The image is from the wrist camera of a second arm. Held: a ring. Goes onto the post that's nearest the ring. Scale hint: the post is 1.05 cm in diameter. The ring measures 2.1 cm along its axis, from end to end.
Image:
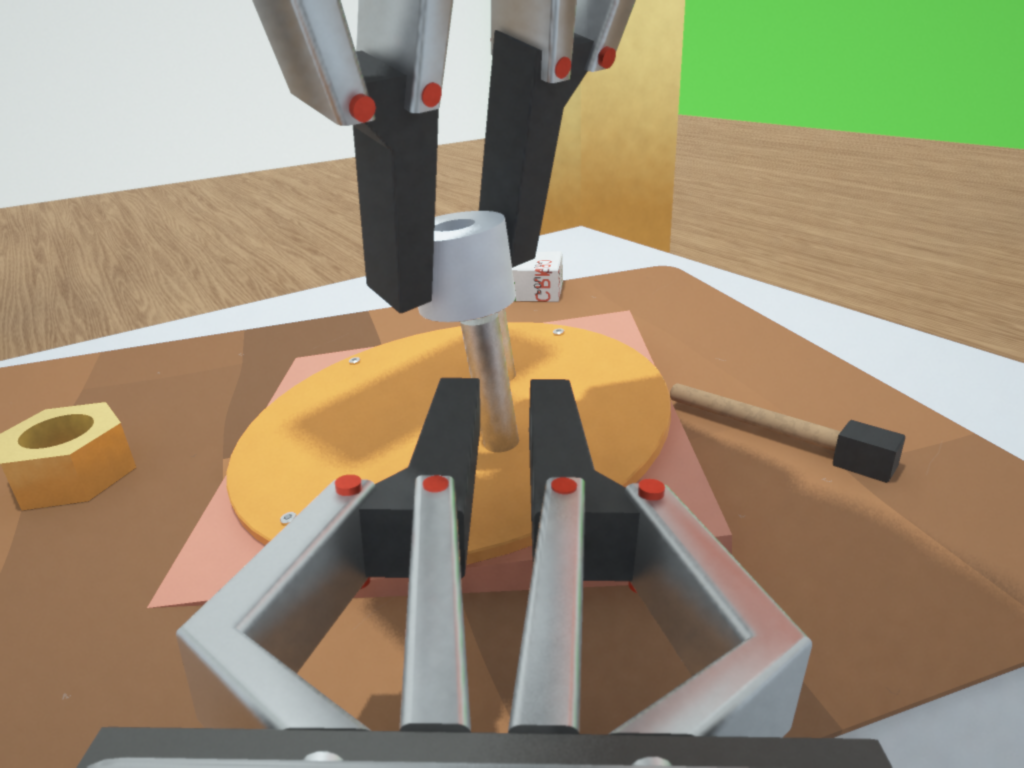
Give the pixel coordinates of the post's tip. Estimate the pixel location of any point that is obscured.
(479, 317)
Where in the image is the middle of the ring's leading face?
(467, 303)
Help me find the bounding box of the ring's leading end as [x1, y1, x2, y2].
[419, 285, 515, 322]
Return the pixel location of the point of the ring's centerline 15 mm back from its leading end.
(457, 247)
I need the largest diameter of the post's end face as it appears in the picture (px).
39
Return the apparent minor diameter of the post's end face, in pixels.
14
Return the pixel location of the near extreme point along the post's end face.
(480, 324)
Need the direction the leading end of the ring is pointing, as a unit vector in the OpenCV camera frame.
[0.14, 0.88, 0.46]
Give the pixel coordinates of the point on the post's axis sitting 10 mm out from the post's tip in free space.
(472, 282)
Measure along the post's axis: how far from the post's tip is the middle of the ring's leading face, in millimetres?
5.1 mm
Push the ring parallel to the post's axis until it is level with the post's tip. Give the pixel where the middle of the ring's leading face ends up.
(470, 321)
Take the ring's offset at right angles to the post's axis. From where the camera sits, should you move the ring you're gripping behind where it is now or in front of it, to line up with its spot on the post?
Behind
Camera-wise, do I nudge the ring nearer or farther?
farther
